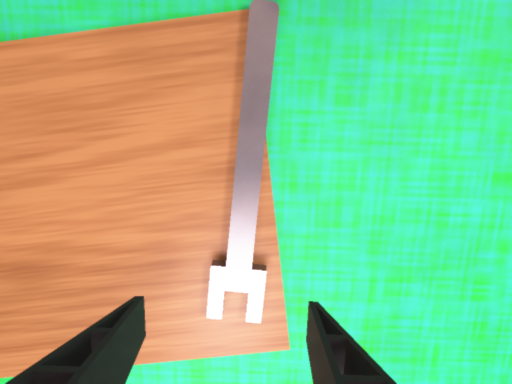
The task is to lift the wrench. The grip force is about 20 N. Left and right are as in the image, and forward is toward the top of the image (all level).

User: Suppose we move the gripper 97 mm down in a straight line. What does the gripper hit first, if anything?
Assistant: Nothing
